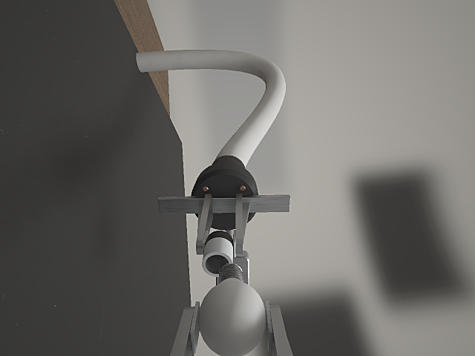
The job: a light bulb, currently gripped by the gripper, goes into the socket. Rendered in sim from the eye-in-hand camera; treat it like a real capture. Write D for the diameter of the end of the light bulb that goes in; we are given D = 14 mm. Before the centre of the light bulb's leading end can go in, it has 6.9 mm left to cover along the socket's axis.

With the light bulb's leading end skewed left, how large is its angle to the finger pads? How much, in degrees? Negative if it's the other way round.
3

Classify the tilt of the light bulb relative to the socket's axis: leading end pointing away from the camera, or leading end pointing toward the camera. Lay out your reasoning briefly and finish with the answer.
If it were straight, the light bulb would be seen about 41° from end-on
It's seen about 36° from end-on
Its back end leans 41 - 36 = 5° toward the camera, so its leading end points away from the camera
Final answer: Away

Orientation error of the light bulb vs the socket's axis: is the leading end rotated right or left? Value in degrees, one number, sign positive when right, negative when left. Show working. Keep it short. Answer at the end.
Leading end at (230, 272)
30 mm back along its center line: (232, 313)
If it were straight, that would be at (229, 318)
The difference has a component of 2.6 px right
At about 2.14 px/mm, that's 2.6 / 2.14 = 1.2 mm
Its back end leans asin(1.2 / 30) = 2° that way, so its leading end points left
Final answer: -2
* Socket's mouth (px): (217, 264)
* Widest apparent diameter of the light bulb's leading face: 23 px
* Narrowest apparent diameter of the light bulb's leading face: 20 px
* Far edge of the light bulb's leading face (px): (230, 282)
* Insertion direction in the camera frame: [0.00, -0.35, 0.94]
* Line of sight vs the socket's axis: 40°
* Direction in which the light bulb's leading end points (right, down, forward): [-0.05, -0.26, 0.96]
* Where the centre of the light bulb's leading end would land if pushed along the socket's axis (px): (231, 264)
